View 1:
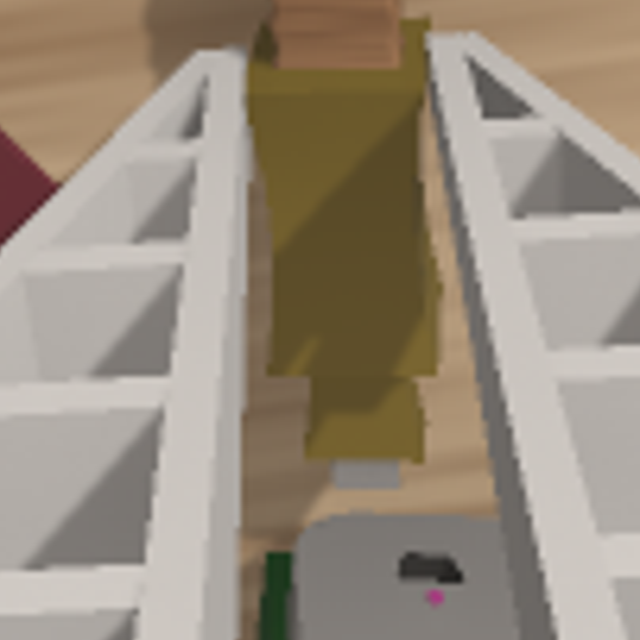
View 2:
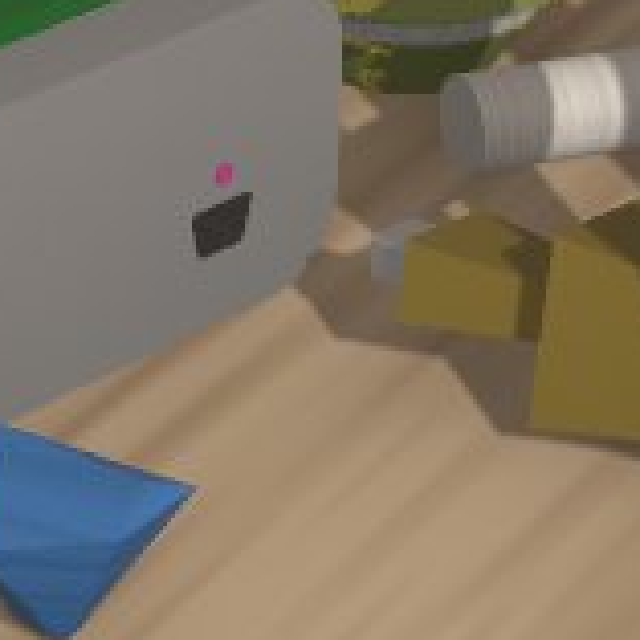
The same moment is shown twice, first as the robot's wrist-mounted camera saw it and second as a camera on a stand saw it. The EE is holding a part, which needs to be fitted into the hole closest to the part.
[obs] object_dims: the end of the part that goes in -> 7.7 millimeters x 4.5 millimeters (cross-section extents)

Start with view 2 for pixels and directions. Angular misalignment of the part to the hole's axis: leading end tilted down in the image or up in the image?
Down

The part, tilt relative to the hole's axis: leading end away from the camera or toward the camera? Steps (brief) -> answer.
If it were straight, the part would be seen about 56° from end-on
It's seen about 64° from end-on
Its rear end leans 64 - 56 = 8° away from the camera, so its leading end points toward the camera
Answer: Toward

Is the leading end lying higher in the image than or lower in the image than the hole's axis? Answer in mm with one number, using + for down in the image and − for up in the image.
-3.7

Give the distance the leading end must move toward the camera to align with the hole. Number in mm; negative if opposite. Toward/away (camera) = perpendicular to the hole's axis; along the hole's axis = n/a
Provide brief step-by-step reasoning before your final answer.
View 2: leading end at (388, 249), hole at (221, 226)
View 1: leading end at (367, 476), hole at (429, 567)
Let g be the gap along the axis, d the offset away from view 2's camera, and s the offset downward in view 2
s ≈ -3.7 mm
In view 2 it looks 14.2 mm out along the axis: 0.81 g + 0.59 d = 14.2
In view 1 it looks -8.4 mm across the axis (right is positive): -0.95 d + 0.32 s = -8.4
Solving: g = 12.0 mm, d = 7.6 mm
Answer: 7.6

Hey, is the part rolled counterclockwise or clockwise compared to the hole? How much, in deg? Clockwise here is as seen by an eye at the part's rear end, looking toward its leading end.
9° clockwise

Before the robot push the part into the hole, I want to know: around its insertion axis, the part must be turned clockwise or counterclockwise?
Counterclockwise
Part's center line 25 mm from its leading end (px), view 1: (355, 292)
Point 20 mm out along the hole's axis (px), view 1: (451, 428)
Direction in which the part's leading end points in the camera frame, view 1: [0.07, 0.90, 0.42]
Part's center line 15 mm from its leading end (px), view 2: (537, 293)
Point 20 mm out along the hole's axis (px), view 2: (396, 299)
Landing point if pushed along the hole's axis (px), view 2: (284, 207)
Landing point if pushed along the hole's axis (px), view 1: (356, 559)
